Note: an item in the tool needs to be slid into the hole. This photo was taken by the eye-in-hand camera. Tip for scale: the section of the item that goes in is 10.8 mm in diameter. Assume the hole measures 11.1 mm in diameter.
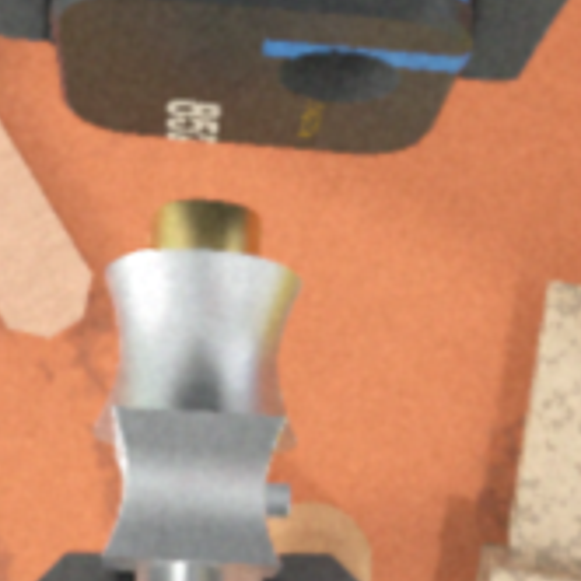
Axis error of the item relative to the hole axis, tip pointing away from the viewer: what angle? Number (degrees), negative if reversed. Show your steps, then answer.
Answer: If it were straight, the item would be seen about 71° from end-on
It's seen about 71° from end-on
Its back end leans 71 - 71 = 0°
Answer: 0

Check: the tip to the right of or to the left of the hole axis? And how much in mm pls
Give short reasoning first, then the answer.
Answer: Tip at x=206, y=216, hole at x=338, y=77
Gap along the axis ≈ 8.7 mm
Pushed straight in, it lands at x=213, y=133
Its miss has a component of 119.8 px to the left
Scale that way ≈ 10.67 px/mm
Offset = 119.8 / 10.67 = 11.2 mm
Answer: Left, 11.2 mm

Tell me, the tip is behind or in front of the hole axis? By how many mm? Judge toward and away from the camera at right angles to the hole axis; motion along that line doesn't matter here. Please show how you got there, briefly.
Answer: Tip at x=206, y=216, hole at x=338, y=77
Gap along the axis ≈ 8.7 mm
Pushed straight in, it lands at x=213, y=133
Its miss has a component of 63.9 px away from the viewer
Scale that way ≈ 4.28 px/mm
Offset = 63.9 / 4.28 = 14.9 mm
Answer: Behind, 14.9 mm

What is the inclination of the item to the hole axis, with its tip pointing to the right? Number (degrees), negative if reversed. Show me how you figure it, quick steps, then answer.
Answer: Tip at x=206, y=216
30 mm back along its center line: x=189, y=530
If it were straight, that would be at x=180, y=530
The difference has a component of 9.3 px to the right
At about 11.1 px/mm, that's 9.3 / 11.1 = 0.8 mm
Its back end leans asin(0.8 / 30) = 2° that way, so its tip points to the left
Answer: -2
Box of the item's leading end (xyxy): [154, 198, 259, 233]
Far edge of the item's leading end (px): x=207, y=233
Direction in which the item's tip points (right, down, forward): [0.06, -0.94, 0.33]
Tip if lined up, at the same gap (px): x=333, y=169
